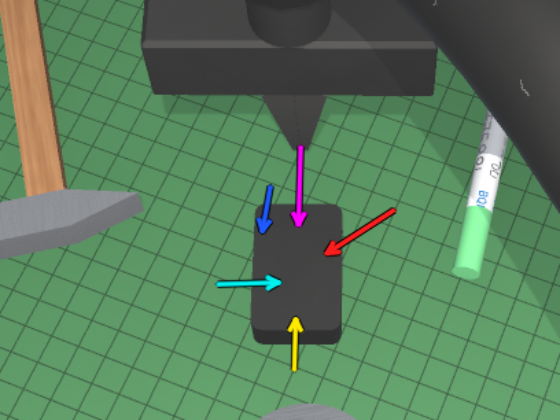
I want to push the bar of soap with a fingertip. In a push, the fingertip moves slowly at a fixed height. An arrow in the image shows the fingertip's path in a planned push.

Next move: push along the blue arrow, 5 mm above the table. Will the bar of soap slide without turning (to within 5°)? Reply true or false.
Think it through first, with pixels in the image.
The push goes from [270, 187] to [262, 231].
In the image, it goes mostly down.
The center of mass is at [297, 273]. Projected to the push's height, it's at [298, 277].
The push's line passes left of the center of mass.
Pushing down, left of the center of mass, turns it counterclockwise.
Answer: false
